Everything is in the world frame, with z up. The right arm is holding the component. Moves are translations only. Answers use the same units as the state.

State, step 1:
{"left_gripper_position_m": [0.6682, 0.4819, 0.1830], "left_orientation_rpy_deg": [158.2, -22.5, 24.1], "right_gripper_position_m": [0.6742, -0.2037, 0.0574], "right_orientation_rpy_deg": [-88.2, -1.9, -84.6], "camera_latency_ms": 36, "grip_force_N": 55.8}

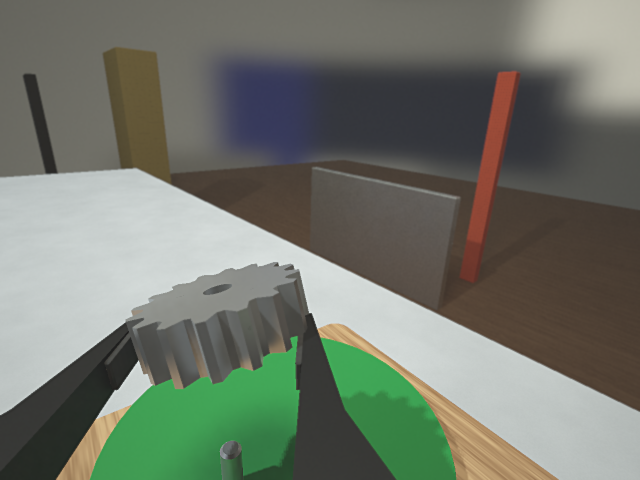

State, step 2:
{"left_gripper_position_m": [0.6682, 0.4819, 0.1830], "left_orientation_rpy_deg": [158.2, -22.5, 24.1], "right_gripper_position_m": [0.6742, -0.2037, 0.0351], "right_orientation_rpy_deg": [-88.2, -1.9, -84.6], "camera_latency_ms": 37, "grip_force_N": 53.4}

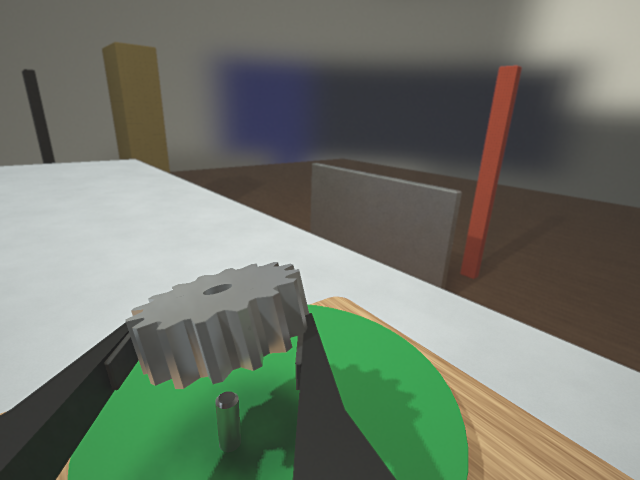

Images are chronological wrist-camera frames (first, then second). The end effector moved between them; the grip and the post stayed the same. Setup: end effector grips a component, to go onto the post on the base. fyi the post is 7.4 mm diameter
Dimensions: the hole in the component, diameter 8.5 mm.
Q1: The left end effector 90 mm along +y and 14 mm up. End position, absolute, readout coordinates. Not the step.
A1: [0.6682, 0.5719, 0.1970]
